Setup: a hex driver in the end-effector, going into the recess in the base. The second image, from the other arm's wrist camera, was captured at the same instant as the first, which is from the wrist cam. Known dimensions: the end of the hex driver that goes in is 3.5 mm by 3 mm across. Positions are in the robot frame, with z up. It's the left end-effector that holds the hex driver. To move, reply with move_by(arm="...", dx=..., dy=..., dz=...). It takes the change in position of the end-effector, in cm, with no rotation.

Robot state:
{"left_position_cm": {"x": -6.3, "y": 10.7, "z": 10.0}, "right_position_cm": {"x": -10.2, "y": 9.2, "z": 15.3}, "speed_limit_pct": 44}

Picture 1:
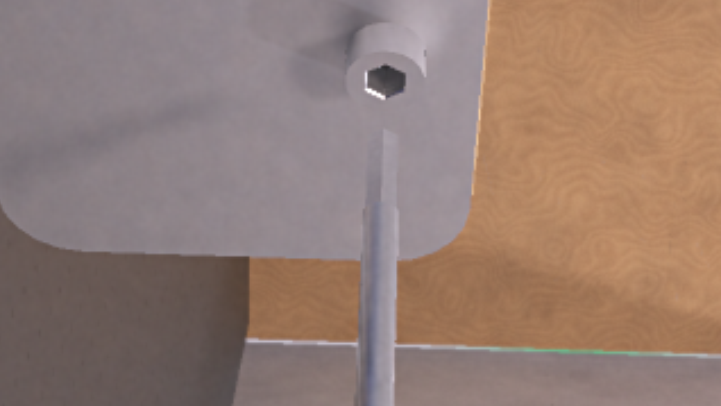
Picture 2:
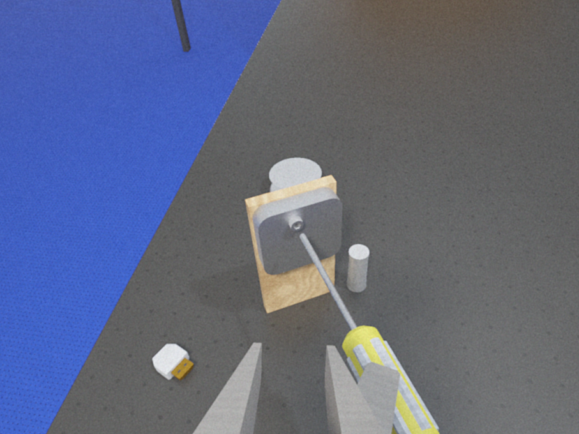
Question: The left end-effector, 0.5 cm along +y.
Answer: move_by(arm="left", dx=0.0, dy=0.5, dz=0.0)

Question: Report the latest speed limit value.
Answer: 44%
